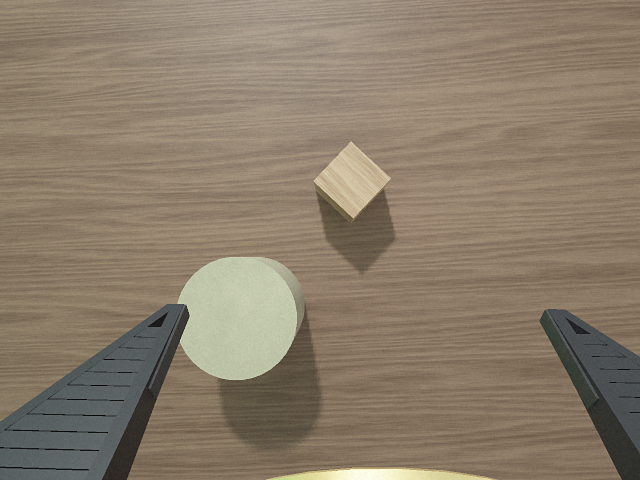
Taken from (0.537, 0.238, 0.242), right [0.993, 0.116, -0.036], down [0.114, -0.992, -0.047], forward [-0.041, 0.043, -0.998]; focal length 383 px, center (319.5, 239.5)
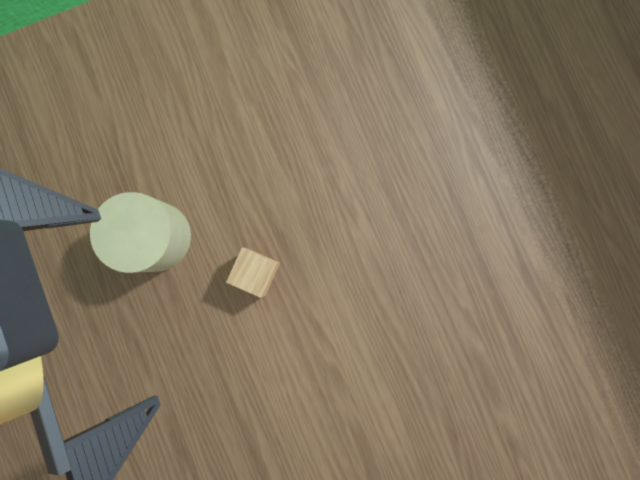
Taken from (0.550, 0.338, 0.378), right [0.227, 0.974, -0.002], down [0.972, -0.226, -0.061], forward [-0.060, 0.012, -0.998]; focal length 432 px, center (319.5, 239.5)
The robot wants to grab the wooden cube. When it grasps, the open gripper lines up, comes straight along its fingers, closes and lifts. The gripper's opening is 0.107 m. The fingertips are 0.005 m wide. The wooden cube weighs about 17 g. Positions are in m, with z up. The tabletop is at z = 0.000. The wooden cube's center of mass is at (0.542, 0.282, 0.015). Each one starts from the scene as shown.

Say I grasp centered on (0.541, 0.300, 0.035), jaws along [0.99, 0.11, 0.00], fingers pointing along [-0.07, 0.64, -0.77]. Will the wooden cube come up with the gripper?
No.

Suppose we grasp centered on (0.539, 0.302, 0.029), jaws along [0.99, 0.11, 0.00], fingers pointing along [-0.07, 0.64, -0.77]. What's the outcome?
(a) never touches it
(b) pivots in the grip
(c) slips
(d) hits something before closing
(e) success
c
